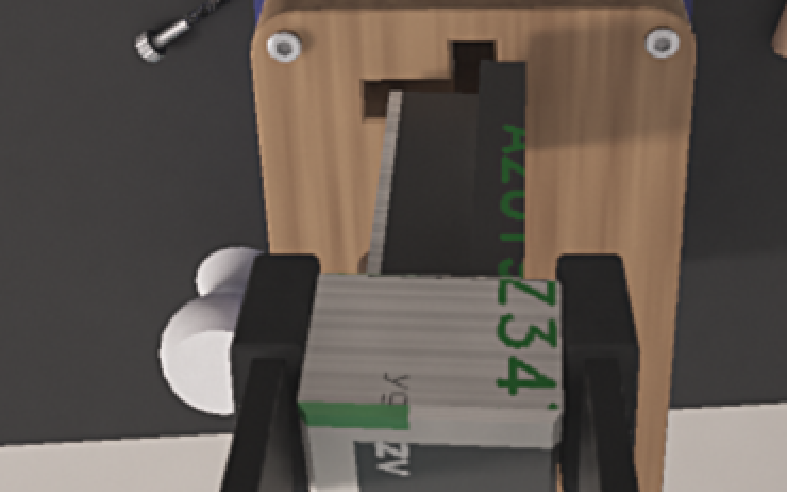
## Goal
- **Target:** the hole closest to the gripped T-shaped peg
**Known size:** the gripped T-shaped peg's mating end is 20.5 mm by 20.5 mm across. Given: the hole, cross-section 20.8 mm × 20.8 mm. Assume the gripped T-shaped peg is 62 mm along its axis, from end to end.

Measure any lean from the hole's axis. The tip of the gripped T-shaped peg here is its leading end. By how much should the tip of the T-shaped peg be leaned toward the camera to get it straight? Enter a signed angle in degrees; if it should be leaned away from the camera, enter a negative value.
-10°
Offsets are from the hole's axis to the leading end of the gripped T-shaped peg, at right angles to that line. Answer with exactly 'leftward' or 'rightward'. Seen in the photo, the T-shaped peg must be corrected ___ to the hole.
leftward
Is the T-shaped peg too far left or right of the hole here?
right
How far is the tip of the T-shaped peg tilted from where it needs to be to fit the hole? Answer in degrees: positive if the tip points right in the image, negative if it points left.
+2°
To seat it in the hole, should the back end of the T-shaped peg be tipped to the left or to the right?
right
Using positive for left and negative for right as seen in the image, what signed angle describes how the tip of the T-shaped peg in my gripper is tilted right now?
-2°
